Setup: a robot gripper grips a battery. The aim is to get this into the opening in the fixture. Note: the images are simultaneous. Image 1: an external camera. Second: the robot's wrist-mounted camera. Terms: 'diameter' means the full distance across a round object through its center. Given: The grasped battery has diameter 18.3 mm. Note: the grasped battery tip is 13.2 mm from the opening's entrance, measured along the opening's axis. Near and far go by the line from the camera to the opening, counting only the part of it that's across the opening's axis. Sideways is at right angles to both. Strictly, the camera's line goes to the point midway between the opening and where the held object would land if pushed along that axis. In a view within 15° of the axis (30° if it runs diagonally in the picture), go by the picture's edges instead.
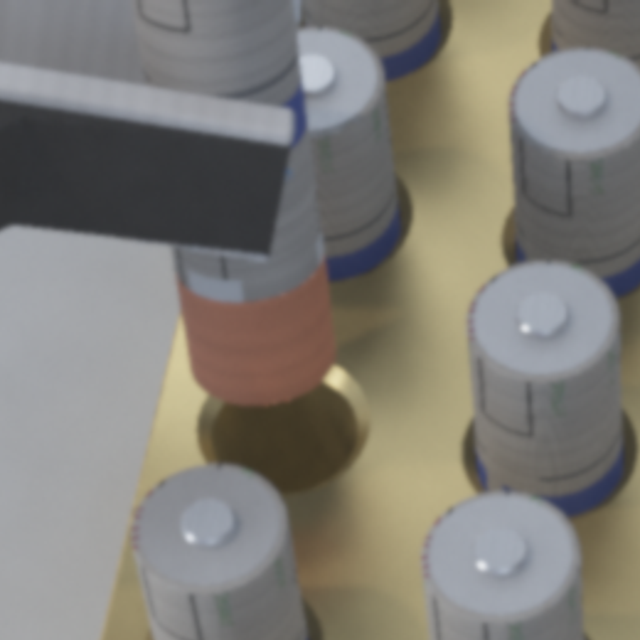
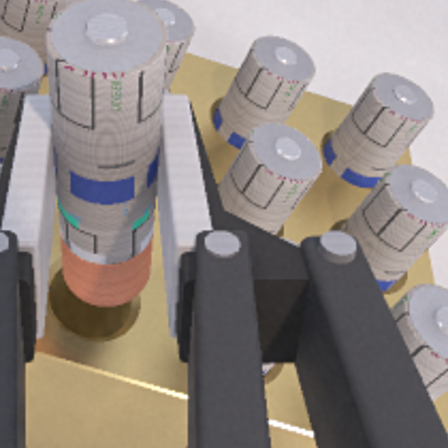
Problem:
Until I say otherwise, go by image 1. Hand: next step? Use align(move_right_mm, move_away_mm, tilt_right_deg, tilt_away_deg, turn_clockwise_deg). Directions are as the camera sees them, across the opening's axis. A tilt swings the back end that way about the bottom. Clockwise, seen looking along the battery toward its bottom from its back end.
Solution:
align(1.2, -0.4, -1, -15, 0)
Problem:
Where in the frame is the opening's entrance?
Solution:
[283, 425]
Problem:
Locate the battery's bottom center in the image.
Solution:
[263, 361]
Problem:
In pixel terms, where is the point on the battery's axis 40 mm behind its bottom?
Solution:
[224, 88]
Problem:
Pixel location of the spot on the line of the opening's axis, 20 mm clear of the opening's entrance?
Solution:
[267, 328]
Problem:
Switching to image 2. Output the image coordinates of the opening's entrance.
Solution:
[92, 293]
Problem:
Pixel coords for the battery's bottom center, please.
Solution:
[106, 266]
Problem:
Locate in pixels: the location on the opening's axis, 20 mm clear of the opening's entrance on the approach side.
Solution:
[116, 243]
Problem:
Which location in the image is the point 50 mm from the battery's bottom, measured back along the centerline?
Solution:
[106, 102]
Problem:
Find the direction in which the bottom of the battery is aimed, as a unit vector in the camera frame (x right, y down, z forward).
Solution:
[0.00, 0.72, 0.69]
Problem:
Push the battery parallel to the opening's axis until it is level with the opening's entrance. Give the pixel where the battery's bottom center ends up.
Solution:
[91, 298]
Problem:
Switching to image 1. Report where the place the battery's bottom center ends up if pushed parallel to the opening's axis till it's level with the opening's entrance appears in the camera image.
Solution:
[273, 424]
